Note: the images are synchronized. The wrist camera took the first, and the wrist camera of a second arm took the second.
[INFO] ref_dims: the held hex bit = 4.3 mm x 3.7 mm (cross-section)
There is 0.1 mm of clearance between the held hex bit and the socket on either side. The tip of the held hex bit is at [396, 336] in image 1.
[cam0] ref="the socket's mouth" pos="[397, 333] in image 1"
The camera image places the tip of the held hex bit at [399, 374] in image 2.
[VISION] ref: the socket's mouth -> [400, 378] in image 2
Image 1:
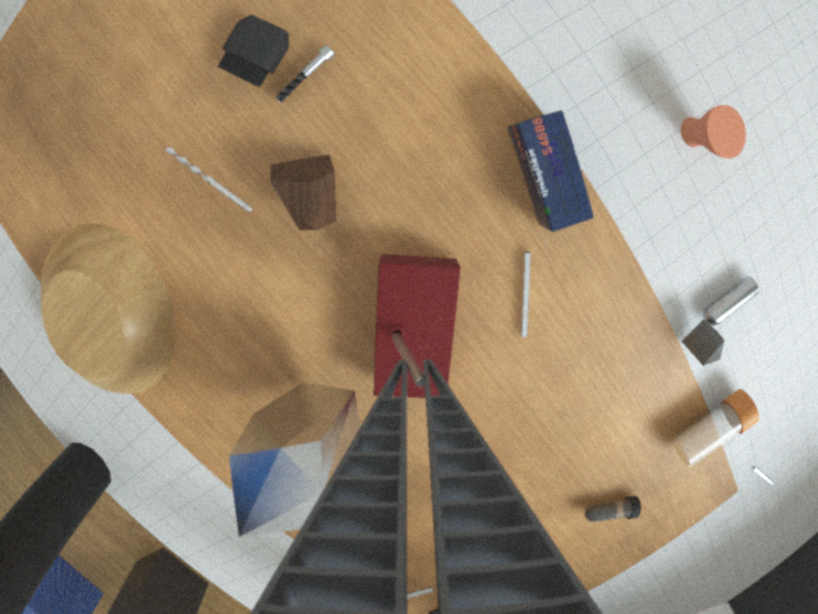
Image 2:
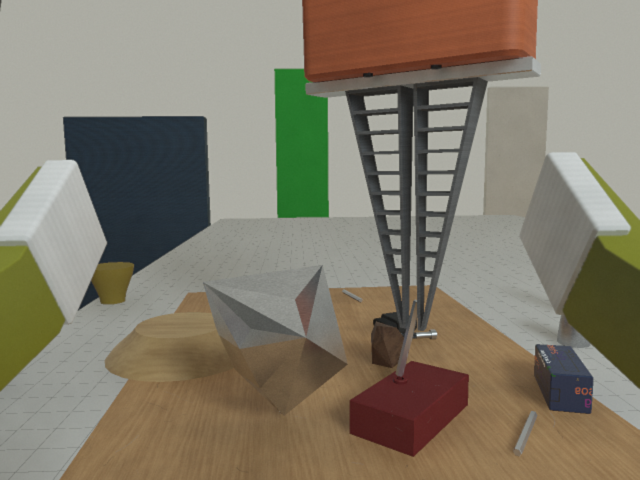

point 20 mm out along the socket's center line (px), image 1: [396, 352]
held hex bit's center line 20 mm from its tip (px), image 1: [406, 354]
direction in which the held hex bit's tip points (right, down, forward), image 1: [-0.24, -0.33, 0.92]
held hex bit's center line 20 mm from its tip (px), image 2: [407, 342]
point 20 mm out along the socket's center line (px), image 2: [400, 343]
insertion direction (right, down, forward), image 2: [0.01, 0.99, 0.13]
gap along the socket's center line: 2.1 mm
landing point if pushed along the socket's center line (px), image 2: [399, 378]
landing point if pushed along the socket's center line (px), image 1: [396, 334]
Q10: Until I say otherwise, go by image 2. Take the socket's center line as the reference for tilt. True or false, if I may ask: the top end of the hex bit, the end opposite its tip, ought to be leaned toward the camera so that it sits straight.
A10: False
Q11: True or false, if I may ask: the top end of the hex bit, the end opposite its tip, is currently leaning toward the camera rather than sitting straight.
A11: True
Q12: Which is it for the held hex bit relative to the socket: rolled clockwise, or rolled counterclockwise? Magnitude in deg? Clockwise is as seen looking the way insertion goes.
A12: Can't tell exactly from this view: somewhere between 3° clockwise and 31° counterclockwise. I'd look again from closer, or from another side.
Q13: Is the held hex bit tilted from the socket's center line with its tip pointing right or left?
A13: left
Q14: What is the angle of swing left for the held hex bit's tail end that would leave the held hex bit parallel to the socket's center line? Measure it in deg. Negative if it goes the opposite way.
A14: 12
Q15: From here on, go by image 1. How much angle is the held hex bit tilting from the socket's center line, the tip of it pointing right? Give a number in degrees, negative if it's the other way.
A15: -13
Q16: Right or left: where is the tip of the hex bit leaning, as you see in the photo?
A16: left
